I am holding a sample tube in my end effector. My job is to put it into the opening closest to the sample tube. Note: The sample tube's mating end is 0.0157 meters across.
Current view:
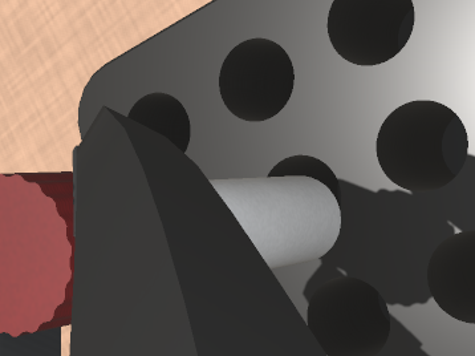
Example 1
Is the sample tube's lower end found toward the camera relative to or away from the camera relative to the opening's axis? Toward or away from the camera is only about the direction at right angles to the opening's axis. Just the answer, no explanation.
Toward
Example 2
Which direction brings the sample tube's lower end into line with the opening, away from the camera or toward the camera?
Away
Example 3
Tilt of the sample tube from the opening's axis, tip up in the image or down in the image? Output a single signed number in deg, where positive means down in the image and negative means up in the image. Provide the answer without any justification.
0
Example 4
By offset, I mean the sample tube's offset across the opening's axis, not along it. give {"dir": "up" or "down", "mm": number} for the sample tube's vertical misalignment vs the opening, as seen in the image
{"dir": "down", "mm": 4.0}
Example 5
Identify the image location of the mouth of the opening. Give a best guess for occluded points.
(300, 197)
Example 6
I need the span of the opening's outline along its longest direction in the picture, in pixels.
85 px
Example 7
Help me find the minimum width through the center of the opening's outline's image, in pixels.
79 px
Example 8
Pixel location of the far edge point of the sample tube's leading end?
(266, 222)
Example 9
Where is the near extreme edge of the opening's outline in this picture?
(340, 192)
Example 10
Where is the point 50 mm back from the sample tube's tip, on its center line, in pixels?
(153, 237)
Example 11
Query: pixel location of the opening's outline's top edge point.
(295, 155)
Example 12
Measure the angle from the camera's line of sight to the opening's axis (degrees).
25°
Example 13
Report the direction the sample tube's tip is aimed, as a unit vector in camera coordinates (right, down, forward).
[0.62, -0.06, 0.78]
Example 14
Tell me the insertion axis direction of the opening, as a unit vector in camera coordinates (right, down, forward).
[0.62, -0.06, 0.78]
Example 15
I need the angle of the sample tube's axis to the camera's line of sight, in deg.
25°
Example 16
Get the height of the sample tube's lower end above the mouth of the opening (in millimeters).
9.4 mm
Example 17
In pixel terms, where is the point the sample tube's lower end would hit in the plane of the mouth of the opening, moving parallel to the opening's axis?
(323, 215)
